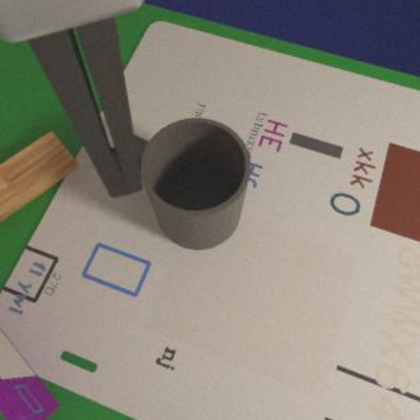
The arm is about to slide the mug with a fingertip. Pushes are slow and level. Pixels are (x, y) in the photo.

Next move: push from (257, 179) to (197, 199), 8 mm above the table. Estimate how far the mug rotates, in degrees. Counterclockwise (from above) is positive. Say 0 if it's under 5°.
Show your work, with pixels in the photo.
In the photo, it goes mostly left.
The center of mass is at (190, 189). Projected to the push's height, it's at (191, 202).
The push's line passes through the center of mass.
Pushing left, through the center of mass, slides it with almost no turn.
Answer: 0
